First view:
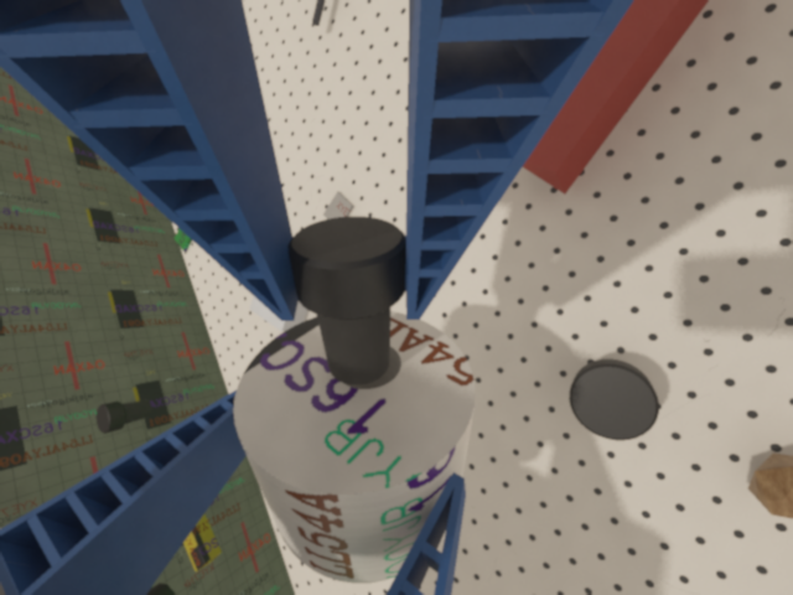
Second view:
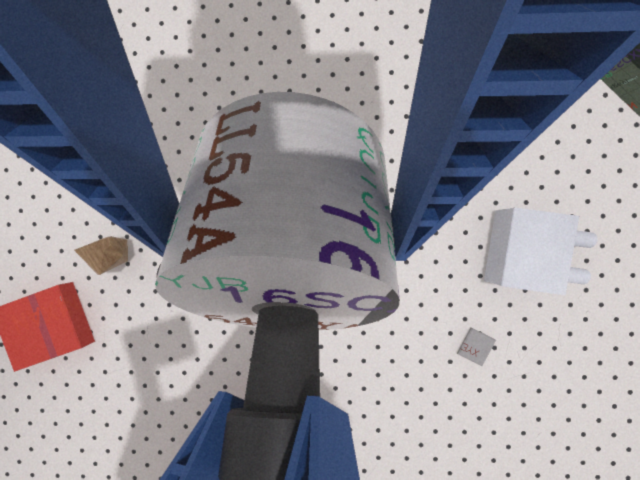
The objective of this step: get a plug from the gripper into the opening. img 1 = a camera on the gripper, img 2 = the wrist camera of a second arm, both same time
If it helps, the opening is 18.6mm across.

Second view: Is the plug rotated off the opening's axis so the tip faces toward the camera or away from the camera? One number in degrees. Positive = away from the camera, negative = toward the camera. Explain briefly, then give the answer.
If it were straight, the plug would be seen about 76° from end-on
It's seen about 76° from end-on
Its back end leans 76 - 76 = 0°
=> 0

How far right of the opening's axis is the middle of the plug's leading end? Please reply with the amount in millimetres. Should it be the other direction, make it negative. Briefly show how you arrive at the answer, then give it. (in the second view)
Tip at (288, 313), opening at (284, 311)
Gap along the axis ≈ 1.0 mm
Pushed straight in, it lands at (288, 310)
Its miss has a component of 4.3 px right
Scale that way ≈ 3.56 px/mm
Offset = 4.3 / 3.56 = 1.2 mm
=> +1.2

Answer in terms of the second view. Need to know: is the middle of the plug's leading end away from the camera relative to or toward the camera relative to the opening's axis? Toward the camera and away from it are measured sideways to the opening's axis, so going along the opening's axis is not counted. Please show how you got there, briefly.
The second view: tip at (288, 313), opening at (284, 311)
The first view: tip at (359, 362), opening at (367, 363)
Let g be the gap along the axis, d the offset away from the second view's camera, and s the offset to the right in the second view
s ≈ 1.2 mm
In the second view it looks 0.5 mm out along the axis: 0.97 g + 0.25 d = 0.5
In the first view it looks -2.2 mm across the axis (right is positive): 0.73 d - 0.68 s = -2.2
Solving: g = 1.0 mm, d = -1.9 mm
=> Toward
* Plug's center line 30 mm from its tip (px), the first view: (349, 264)
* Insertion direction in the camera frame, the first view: [0.04, 0.82, 0.57]
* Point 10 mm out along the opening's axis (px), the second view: (281, 348)
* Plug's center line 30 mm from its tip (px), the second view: (279, 444)
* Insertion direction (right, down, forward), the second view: [0.05, -0.88, 0.47]
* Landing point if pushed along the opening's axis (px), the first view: (359, 365)
